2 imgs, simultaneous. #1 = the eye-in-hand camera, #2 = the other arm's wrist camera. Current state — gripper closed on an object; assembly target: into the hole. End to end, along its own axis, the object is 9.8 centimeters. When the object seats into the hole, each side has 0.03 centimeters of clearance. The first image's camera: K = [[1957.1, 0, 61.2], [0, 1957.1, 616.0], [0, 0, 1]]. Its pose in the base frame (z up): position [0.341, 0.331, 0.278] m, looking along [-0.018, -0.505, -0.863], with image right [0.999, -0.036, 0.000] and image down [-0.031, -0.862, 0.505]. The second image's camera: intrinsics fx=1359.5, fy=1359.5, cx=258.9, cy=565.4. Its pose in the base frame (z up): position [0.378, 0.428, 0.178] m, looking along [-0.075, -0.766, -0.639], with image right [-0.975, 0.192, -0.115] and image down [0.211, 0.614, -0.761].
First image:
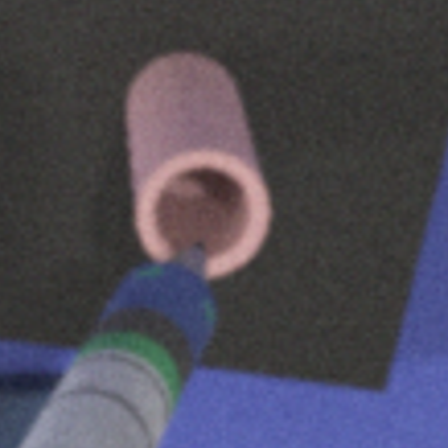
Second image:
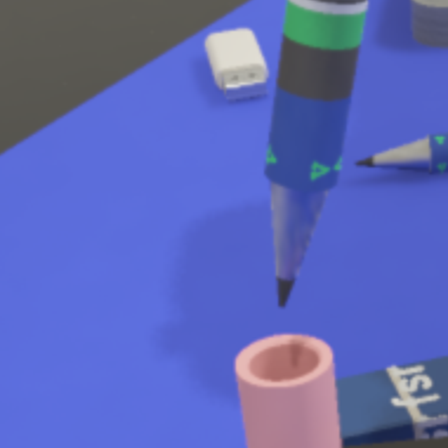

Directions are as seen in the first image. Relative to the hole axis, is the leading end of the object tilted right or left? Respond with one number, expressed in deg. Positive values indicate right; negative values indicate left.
14

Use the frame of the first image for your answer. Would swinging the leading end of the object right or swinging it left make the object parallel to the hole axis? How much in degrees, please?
14° left

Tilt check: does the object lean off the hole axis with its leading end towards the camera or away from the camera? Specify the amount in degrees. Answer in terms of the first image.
3° away

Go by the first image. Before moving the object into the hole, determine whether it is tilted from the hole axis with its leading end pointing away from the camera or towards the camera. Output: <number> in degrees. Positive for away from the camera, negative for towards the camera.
3

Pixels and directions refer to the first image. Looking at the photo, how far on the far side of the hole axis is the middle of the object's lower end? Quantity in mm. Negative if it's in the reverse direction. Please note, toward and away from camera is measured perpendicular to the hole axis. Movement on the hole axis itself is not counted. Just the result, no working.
0.1
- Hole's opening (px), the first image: (203, 215)
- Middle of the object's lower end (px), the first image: (201, 244)
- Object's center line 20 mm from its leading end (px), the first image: (163, 315)
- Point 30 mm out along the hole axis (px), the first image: (223, 320)
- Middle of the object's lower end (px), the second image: (281, 306)
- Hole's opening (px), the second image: (283, 360)
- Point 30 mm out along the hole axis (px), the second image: (259, 160)
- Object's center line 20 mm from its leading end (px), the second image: (302, 167)
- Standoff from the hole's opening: 8.5 mm
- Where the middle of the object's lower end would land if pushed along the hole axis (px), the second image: (288, 358)
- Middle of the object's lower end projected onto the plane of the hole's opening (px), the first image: (196, 217)

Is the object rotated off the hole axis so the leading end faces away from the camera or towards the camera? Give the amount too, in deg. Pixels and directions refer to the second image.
1° towards
